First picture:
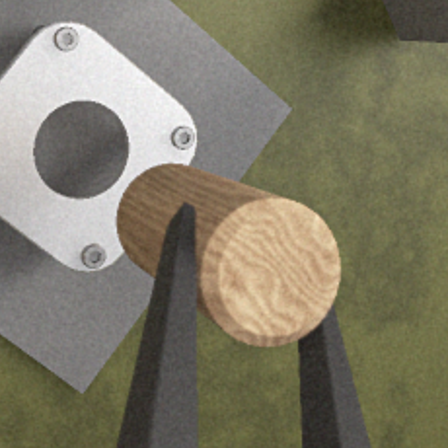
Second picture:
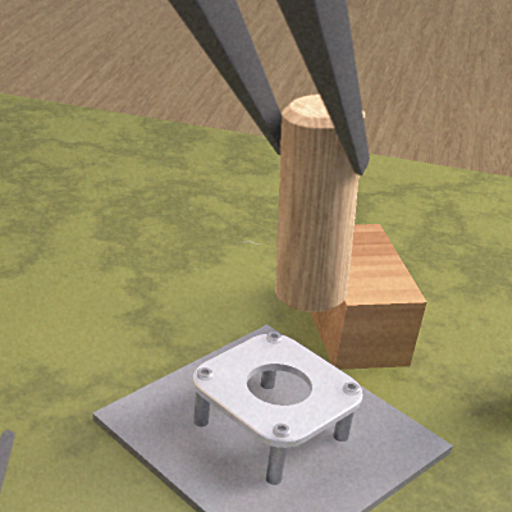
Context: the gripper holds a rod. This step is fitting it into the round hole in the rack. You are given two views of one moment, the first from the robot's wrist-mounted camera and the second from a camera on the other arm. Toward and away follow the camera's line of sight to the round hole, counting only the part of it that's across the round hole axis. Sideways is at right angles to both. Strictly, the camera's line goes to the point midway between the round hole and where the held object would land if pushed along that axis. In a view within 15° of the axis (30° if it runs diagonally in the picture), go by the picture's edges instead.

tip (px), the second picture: [310, 296]
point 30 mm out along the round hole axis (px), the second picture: [290, 305]
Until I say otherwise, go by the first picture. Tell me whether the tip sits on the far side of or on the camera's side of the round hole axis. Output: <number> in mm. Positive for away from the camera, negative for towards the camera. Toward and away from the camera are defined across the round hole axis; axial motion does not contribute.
8.0
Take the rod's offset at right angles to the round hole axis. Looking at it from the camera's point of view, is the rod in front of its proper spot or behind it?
behind
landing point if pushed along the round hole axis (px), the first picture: [105, 185]
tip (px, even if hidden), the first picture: [168, 217]
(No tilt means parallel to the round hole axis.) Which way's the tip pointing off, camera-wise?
Away from the camera.
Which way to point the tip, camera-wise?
Toward the camera.
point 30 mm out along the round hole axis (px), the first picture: [126, 168]
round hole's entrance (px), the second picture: [279, 384]
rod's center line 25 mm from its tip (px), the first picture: [209, 239]
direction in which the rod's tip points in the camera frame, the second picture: [0.04, 0.81, 0.58]
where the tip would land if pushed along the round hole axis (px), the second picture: [293, 402]
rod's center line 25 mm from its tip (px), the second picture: [316, 216]
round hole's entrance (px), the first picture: [82, 149]
